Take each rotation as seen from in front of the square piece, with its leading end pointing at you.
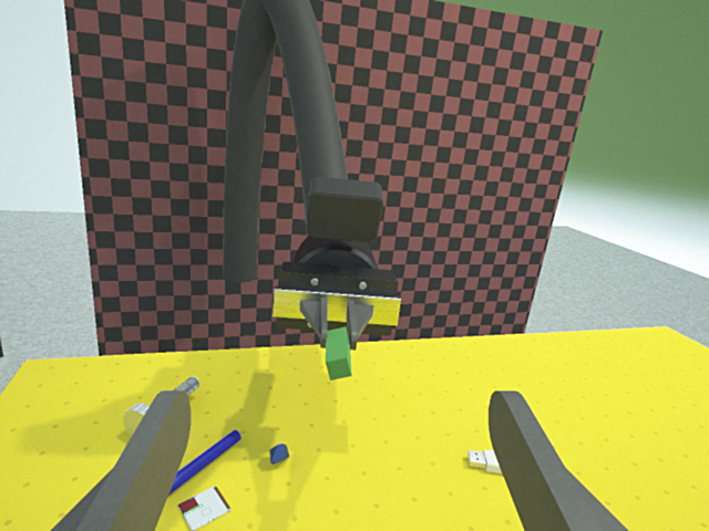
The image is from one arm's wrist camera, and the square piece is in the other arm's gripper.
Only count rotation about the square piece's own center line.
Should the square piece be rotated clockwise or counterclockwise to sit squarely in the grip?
clockwise
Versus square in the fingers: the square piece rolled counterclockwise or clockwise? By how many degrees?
18° counterclockwise
